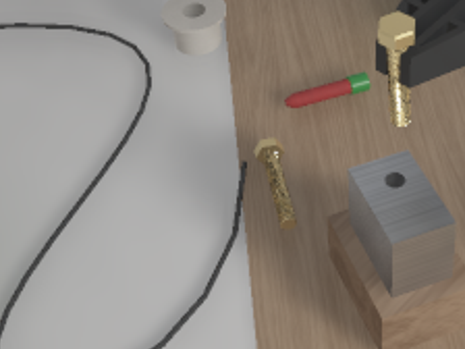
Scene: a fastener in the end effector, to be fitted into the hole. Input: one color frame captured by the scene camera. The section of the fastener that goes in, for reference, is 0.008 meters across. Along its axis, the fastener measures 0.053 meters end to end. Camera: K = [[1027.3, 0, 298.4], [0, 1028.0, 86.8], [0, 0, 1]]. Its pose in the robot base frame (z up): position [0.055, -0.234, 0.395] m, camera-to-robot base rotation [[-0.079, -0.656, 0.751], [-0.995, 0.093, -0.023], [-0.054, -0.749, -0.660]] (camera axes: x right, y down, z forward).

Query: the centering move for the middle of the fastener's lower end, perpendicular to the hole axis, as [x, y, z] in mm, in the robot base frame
[-1.7, 2.0, 0.0]

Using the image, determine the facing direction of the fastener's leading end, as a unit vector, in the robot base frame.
[0.12, -0.05, -0.99]

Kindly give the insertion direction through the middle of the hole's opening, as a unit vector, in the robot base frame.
[0.00, 0.00, -1.00]

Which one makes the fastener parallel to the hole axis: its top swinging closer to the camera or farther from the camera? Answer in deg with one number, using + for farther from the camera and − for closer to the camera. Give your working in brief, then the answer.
Leading end at (400, 119)
50 mm back along its center line: (396, 29)
If it were straight, that would be at (401, 17)
The difference has a component of 11.2 px closer to the camera
At about 1.75 px/mm, that's 11.2 / 1.75 = 6.4 mm
Its top leans asin(6.4 / 50) = 7° that way, so its leading end points farther from the camera
So: +7

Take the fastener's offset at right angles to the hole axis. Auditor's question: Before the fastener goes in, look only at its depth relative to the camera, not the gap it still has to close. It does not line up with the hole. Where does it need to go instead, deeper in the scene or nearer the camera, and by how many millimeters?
Nearer the camera, 2.0 mm

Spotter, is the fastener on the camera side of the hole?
No

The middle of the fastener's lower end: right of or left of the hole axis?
Right

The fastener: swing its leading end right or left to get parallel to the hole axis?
Left

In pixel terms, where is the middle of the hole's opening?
(395, 180)

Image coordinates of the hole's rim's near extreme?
(394, 187)

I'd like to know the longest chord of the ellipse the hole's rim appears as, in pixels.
21 px

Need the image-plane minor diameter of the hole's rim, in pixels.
15 px

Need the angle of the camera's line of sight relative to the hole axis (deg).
43°

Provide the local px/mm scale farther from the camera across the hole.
1.8

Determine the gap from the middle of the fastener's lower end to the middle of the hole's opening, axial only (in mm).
31.7 mm

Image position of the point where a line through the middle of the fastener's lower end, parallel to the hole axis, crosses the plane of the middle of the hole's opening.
(399, 176)
